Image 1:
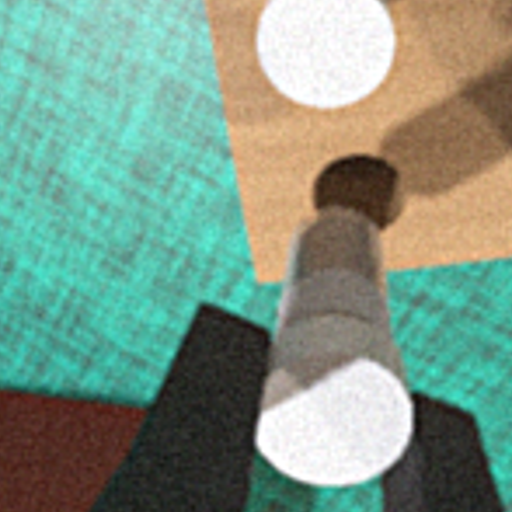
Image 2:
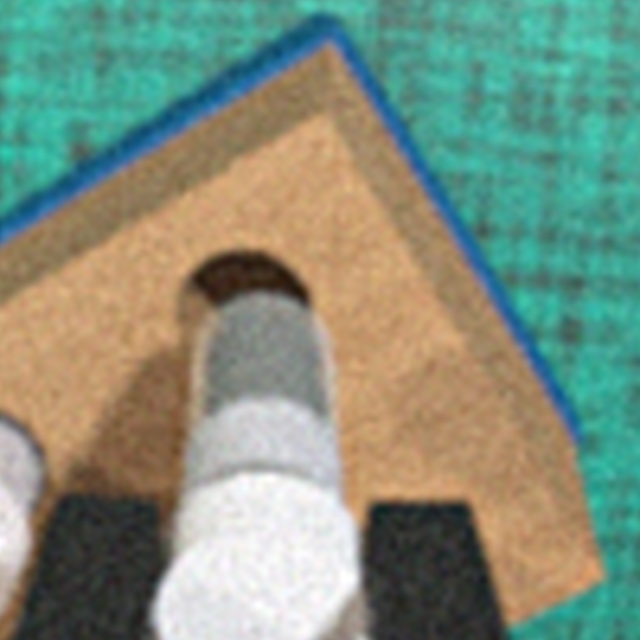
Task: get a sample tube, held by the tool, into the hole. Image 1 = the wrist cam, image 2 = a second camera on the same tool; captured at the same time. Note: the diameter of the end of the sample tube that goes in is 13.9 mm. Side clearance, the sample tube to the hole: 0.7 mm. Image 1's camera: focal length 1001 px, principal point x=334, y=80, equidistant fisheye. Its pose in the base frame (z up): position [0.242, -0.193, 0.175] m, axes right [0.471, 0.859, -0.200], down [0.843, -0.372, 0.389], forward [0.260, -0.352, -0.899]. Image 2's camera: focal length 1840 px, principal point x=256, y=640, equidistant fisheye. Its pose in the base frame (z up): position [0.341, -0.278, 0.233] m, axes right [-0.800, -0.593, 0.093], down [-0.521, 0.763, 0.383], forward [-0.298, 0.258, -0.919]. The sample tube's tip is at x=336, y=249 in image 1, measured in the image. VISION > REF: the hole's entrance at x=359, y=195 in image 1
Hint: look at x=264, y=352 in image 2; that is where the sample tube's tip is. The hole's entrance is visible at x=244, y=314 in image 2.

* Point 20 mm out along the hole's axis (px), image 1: x=359, y=262
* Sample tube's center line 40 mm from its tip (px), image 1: x=332, y=391
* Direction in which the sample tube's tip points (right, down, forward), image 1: [0.01, -0.24, 0.97]
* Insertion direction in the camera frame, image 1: [0.02, -0.37, 0.93]
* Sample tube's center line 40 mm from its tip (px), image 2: x=262, y=575
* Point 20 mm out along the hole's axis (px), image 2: x=230, y=377
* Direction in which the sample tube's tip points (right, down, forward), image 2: [0.01, -0.59, 0.81]
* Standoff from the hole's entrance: 17 mm
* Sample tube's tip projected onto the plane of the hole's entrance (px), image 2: x=273, y=303
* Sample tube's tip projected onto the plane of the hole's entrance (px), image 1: x=337, y=195
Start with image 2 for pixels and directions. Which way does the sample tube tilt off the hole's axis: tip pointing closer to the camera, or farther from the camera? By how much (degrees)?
Closer, 7°
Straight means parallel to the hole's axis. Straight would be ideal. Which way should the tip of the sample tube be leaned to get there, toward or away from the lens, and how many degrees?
Away from the lens, 7°
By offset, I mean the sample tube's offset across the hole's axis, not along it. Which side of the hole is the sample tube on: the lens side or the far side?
the lens side
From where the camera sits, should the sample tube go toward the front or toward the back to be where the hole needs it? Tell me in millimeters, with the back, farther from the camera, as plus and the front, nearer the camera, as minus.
+2 mm
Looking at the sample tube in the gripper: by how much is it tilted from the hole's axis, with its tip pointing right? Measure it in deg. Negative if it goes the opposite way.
-5
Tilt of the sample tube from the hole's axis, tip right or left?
Left
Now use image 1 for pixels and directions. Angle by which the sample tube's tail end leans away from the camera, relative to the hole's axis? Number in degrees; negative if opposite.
-8
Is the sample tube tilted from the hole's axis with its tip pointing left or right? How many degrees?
0°
